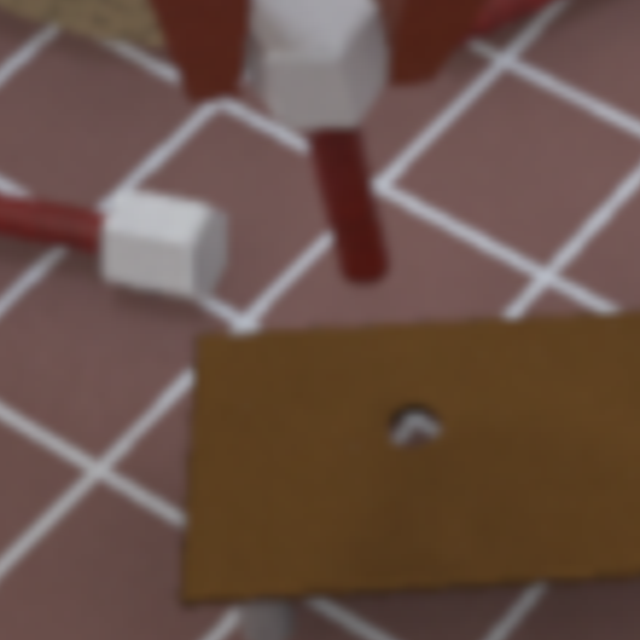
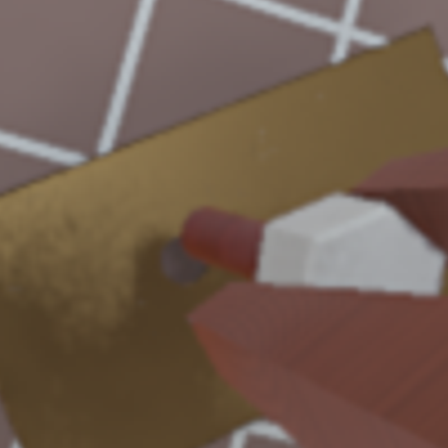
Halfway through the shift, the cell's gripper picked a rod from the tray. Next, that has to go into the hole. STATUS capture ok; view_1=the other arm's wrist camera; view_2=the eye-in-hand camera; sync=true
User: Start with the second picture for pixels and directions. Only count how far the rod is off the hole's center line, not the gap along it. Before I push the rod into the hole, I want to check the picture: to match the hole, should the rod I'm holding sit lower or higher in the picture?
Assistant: lower
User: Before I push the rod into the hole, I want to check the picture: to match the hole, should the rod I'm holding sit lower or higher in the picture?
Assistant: lower
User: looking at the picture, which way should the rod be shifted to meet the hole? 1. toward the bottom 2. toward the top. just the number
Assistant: 1
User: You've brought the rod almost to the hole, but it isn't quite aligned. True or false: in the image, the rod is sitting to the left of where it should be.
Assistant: True
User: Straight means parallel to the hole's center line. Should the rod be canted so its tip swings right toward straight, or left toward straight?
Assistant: Right
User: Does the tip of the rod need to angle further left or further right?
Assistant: Further right
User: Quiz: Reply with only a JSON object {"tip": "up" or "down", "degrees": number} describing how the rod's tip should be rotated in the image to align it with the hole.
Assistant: {"tip": "down", "degrees": 7}
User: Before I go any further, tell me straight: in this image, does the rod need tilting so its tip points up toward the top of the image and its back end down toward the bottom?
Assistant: No
